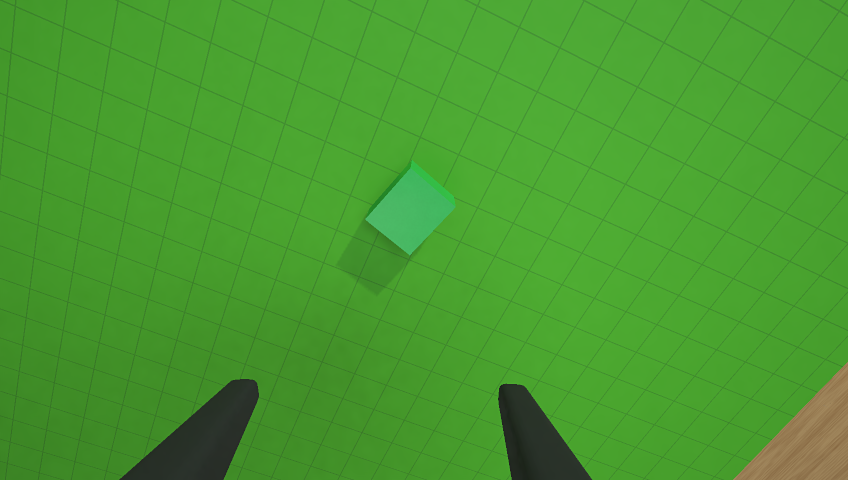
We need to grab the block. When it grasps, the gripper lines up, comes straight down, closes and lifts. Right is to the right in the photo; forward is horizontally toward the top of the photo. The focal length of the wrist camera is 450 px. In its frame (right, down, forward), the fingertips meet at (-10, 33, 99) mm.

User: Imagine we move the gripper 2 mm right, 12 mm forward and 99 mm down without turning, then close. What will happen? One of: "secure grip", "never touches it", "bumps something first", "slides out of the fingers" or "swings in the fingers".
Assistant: secure grip
